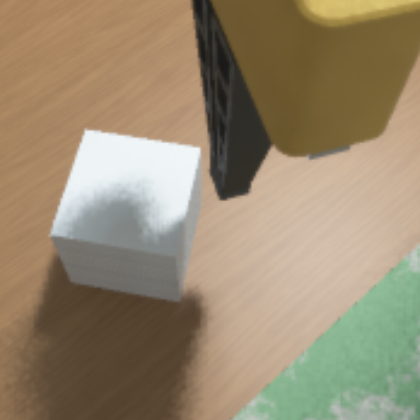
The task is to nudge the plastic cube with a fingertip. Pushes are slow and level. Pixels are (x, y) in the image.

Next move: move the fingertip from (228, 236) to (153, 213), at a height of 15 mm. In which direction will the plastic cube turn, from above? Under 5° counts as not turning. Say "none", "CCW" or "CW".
CCW
